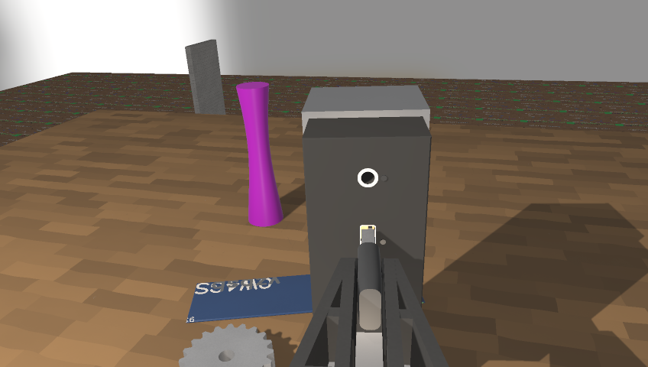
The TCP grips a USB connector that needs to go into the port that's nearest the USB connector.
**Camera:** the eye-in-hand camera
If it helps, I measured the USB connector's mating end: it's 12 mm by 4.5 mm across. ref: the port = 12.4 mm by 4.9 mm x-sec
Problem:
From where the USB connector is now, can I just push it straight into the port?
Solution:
Yes. It's lined up and straight, so slide it straight in.
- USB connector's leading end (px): [367, 243]
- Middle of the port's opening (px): [367, 241]
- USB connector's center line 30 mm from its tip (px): [369, 298]
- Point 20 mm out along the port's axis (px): [369, 275]
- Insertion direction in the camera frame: [0.07, -0.41, 0.91]
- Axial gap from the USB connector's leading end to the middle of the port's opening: 1.6 mm
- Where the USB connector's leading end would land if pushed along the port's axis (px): [367, 241]
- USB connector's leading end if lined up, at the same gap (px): [367, 243]
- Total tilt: 0°
